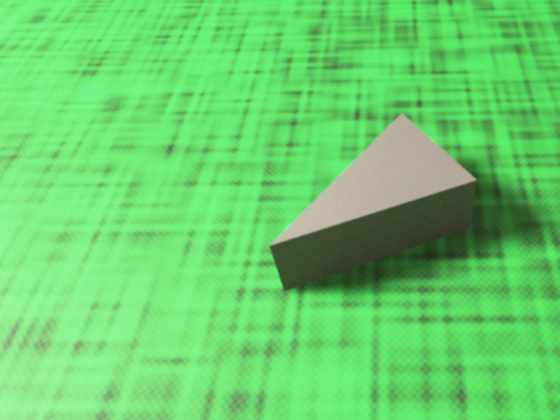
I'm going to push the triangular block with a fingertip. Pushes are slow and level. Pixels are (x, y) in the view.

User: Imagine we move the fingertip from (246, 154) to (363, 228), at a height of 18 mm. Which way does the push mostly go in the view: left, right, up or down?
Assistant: right

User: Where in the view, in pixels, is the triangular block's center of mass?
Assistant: (387, 200)

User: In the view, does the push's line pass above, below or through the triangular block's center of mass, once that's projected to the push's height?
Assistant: Below it

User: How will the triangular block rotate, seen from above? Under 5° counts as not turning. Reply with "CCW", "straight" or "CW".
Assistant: CCW
